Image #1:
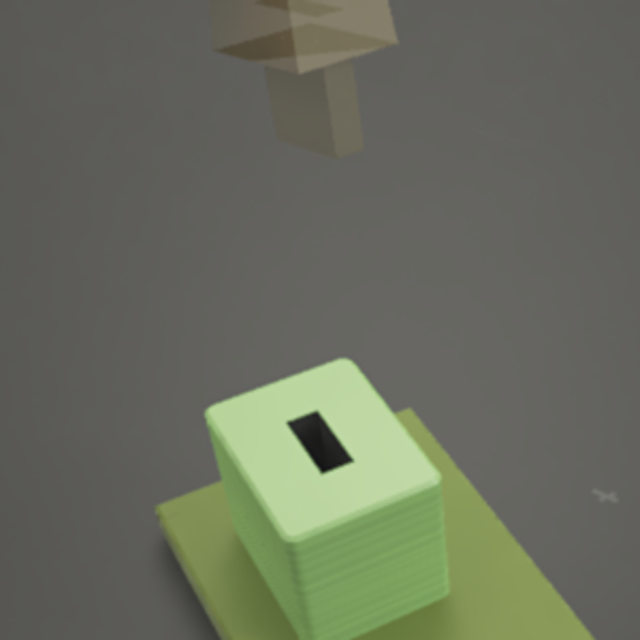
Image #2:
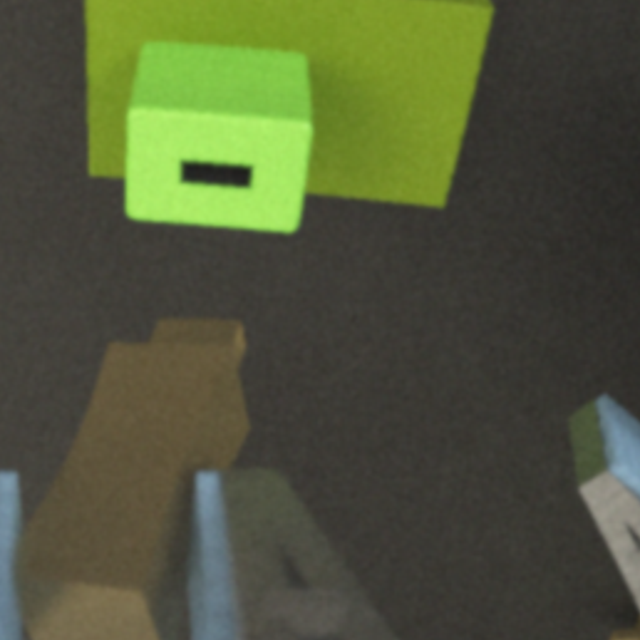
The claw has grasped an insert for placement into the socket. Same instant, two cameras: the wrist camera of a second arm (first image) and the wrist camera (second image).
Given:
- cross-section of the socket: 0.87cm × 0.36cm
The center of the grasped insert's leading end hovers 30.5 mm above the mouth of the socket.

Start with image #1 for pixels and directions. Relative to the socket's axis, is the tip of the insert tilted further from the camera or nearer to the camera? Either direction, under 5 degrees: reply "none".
nearer
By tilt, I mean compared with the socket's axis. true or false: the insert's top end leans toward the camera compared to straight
false
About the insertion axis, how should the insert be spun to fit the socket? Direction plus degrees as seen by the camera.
CW 15°
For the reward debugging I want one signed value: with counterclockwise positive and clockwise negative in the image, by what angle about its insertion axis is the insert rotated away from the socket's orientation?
15°
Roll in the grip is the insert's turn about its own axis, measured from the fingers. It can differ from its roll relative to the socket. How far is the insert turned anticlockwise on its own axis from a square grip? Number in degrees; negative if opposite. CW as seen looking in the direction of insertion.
15
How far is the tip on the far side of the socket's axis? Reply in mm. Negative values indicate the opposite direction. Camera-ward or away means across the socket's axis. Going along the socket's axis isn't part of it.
1.6
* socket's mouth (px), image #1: [319, 441]
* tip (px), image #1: [320, 145]
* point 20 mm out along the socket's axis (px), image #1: [290, 271]
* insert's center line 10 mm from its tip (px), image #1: [299, 15]
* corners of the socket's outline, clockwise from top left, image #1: [284, 422], [317, 409], [355, 461], [321, 475]
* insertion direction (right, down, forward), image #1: [0.00, 0.67, 0.75]
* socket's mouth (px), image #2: [216, 174]
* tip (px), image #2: [203, 330]
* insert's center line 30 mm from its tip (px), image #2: [95, 594]
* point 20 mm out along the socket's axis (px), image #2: [208, 287]
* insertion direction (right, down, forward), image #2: [0.13, -0.74, 0.66]
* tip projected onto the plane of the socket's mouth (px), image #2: [216, 144]
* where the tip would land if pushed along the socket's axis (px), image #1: [358, 425]
